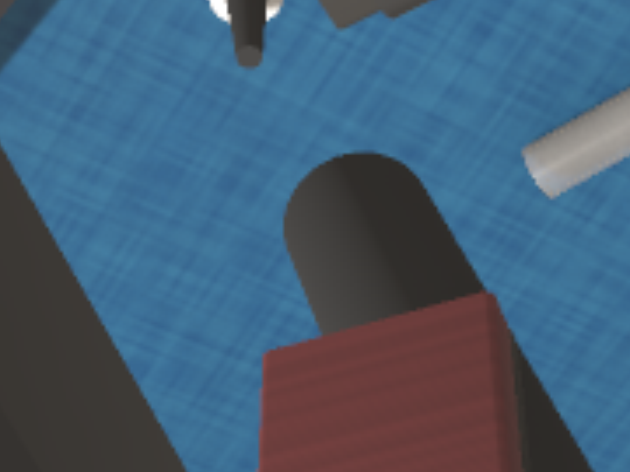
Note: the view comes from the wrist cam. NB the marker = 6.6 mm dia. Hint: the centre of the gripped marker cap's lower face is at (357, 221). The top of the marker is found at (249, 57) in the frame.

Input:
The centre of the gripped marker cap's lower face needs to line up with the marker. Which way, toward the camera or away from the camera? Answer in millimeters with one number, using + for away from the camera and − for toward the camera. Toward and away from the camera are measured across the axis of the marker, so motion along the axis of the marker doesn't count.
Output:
-3.1

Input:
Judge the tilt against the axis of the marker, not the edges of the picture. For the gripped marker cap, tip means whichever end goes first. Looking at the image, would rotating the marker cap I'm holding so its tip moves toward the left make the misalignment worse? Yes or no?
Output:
Yes

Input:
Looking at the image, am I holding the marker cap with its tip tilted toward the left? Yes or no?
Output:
Yes

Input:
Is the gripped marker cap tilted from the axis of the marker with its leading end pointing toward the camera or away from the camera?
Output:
Away
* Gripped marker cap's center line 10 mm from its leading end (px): (386, 279)
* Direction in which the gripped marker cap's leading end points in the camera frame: [-0.22, -0.33, 0.92]
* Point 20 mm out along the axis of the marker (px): (257, 214)
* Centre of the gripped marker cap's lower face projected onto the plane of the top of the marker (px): (341, 84)
